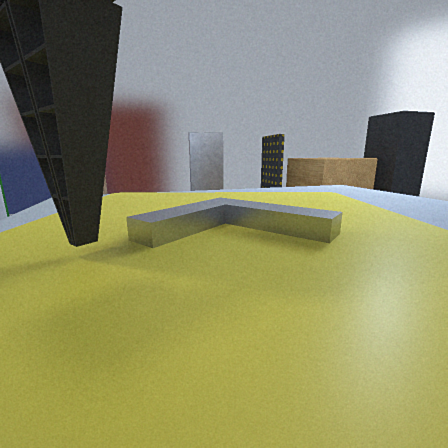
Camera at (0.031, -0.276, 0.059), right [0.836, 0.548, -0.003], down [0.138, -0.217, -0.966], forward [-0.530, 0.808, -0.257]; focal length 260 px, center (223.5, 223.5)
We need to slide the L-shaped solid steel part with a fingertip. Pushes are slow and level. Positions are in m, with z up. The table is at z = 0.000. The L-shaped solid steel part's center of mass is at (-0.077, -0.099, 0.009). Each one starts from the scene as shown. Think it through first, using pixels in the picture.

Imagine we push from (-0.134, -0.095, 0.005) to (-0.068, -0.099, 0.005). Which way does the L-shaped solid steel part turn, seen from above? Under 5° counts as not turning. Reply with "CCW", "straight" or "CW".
Center of mass: (232, 217)
Path: (183, 212) to (240, 223)
The line of the push goes through the center of mass.
That leaves almost no lever to turn it.
Answer: straight

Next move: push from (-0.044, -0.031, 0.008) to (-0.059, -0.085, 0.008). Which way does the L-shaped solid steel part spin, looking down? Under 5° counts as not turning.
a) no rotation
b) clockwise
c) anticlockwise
Center of mass: (232, 217)
Path: (297, 208) to (259, 217)
Looking along the push, its line passes 0.013 m left of the center of mass.
Pushing on the left turns it clockwise.
Answer: b

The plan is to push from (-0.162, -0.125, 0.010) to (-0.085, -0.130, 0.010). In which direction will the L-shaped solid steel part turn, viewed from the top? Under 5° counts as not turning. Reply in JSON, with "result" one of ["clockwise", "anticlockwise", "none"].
Center of mass: (232, 217)
Path: (137, 210) to (200, 223)
Looking along the push, its line passes 0.032 m right of the center of mass.
Pushing on the right turns it counterclockwise.
Answer: {"result": "anticlockwise"}

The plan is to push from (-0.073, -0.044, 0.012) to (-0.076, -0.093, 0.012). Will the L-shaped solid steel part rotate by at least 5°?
Center of mass: (232, 217)
Path: (265, 203) to (236, 212)
The line of the push goes through the center of mass.
That leaves almost no lever to turn it.
Answer: No

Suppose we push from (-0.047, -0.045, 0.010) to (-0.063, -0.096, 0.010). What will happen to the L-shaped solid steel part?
Center of mass: (232, 217)
Path: (289, 209) to (249, 217)
Looking along the push, its line passes 0.013 m left of the center of mass.
Pushing on the left turns it clockwise.
Answer: It slides, and turns clockwise by about 10° (seen from above).
